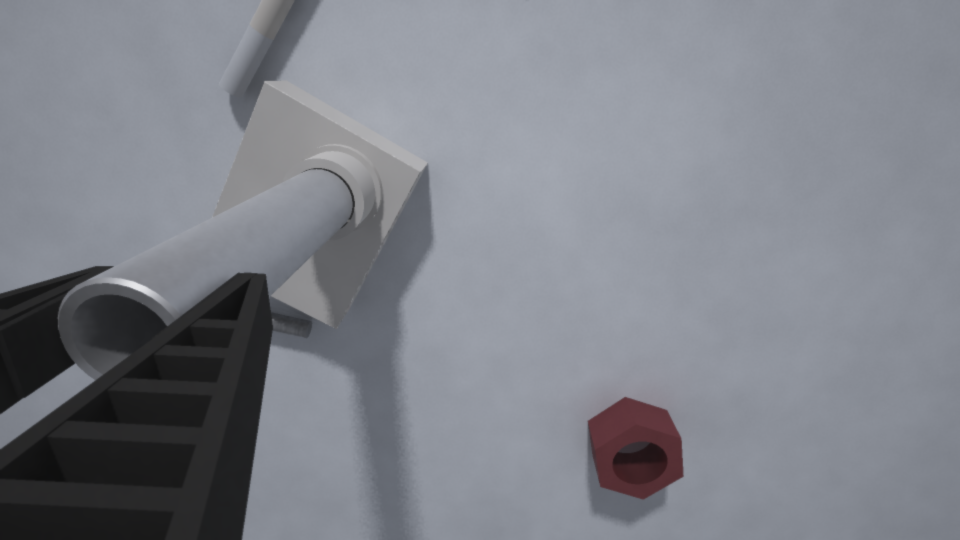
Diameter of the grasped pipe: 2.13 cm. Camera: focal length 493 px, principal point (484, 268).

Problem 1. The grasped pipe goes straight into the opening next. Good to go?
Yes. It's lined up and straight, so slide it straight in.
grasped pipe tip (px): (320, 201)
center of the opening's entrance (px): (322, 200)
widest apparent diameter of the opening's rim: 69 px
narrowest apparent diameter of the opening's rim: 60 px
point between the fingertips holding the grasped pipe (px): (186, 297)
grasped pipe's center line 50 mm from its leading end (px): (249, 252)
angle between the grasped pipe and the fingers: 0°
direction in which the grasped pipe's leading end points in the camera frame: [0.03, -0.37, 0.93]
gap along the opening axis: 1 mm
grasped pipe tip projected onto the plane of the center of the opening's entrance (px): (321, 200)
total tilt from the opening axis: 0°
